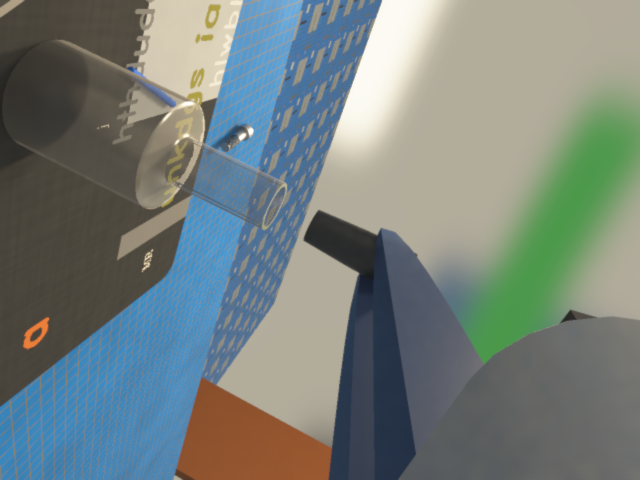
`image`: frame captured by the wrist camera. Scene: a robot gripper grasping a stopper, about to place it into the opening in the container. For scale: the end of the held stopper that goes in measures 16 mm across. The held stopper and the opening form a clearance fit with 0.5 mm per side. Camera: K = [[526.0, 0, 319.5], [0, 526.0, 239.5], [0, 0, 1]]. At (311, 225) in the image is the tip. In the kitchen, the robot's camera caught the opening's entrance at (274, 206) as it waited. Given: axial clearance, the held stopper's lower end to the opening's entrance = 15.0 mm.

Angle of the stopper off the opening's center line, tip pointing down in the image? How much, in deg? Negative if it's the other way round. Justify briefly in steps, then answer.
Tip at (311, 225)
20 mm back along its center line: (357, 248)
If it were straight, that would be at (358, 248)
The difference has a component of 0.6 px down in the image
At about 2.62 px/mm, that's 0.6 / 2.62 = 0.2 mm
Its back end leans asin(0.2 / 20) = 1° that way, so its tip points up in the image
Answer: -1
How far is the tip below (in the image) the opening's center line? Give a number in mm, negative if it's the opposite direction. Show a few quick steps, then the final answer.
Tip at (311, 225), opening at (274, 206)
Gap along the axis ≈ 15.0 mm
Pushed straight in, it lands at (277, 208)
Its miss has a component of 0.5 px down in the image
Scale that way ≈ 2.6 px/mm
Offset = 0.5 / 2.6 = 0.2 mm
Answer: 0.2
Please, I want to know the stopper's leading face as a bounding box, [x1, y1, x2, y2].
[303, 209, 319, 240]
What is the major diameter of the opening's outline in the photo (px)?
44
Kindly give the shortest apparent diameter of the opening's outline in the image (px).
10
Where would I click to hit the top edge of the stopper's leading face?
(319, 209)
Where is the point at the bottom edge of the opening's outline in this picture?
(265, 226)
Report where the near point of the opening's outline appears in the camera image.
(270, 204)
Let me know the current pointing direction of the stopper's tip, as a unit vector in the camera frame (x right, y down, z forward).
[-0.89, -0.45, 0.10]
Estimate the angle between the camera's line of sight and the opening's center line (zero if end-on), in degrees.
77
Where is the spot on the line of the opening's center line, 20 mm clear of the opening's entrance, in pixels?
(321, 229)
